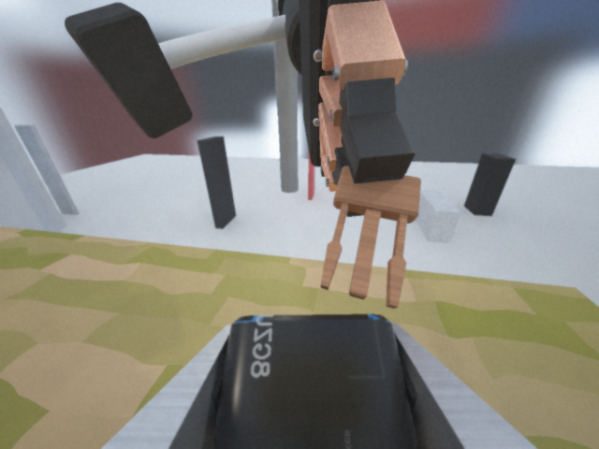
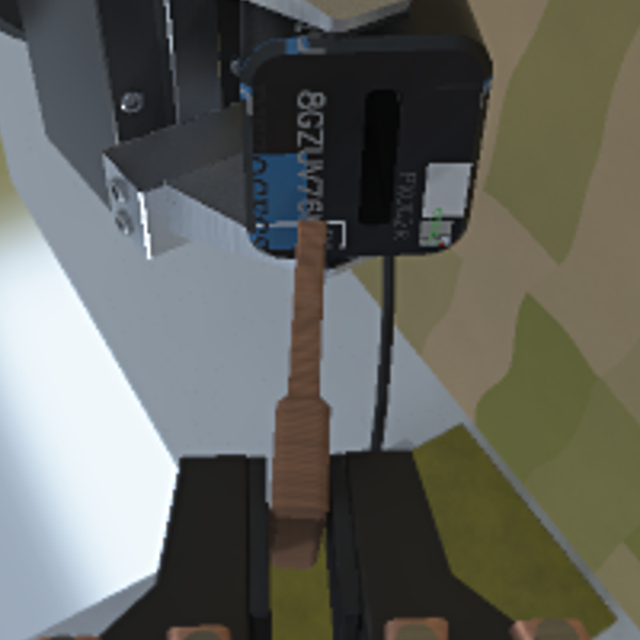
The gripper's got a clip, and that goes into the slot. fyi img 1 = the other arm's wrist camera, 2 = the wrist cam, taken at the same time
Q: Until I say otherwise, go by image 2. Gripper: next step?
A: Tilt the clip's tail end 8 degrees right and 17 degrees toward the camera, pivoting on its tip. Move the clip 13 mm right and 12 mm toward the camera. Then push it straight in.

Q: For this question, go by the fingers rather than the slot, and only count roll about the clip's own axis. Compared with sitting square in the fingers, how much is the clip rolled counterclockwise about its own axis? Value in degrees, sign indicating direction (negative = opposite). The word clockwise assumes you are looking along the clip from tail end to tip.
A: -1

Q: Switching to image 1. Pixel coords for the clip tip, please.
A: (357, 296)

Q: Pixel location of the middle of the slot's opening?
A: (309, 328)

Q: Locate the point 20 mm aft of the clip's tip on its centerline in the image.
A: (368, 236)

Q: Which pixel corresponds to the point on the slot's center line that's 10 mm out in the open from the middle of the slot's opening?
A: (309, 296)

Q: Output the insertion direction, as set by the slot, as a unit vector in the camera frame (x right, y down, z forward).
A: [0.00, 0.83, -0.55]

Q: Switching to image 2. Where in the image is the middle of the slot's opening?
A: (379, 161)

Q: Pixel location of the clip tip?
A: (309, 258)

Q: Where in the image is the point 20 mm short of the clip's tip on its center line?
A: (303, 372)

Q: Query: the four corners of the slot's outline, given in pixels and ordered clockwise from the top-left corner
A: (365, 90), (402, 89), (390, 224), (358, 225)

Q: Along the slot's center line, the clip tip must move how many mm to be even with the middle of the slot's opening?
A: 6 mm

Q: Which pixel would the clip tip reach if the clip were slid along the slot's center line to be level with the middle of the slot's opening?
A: (306, 233)

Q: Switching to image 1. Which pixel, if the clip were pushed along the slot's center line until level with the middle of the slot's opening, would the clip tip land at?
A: (360, 320)
